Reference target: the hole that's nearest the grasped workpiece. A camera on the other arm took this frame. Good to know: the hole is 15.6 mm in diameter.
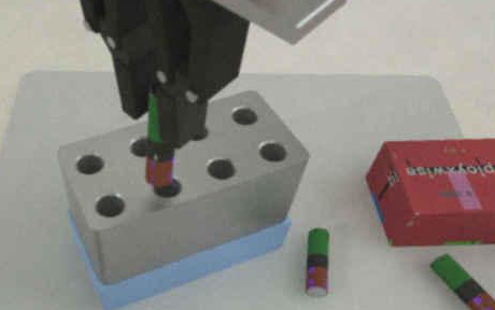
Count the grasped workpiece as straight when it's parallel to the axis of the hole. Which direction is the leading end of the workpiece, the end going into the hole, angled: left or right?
left
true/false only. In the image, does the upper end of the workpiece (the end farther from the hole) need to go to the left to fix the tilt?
true
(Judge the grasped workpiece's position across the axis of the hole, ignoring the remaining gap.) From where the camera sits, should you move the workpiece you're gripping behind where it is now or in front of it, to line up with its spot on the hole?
Behind
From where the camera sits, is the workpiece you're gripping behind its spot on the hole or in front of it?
In front
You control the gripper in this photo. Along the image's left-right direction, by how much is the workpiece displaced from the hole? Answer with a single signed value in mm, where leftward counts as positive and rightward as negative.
+4.7 mm
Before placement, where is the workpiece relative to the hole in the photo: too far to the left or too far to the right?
It's too far to the left.
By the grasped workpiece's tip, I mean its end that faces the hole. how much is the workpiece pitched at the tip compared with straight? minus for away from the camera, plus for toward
+6.6°
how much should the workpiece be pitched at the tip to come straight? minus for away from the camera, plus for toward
-6.6°
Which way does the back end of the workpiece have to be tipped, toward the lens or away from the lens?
Toward the lens
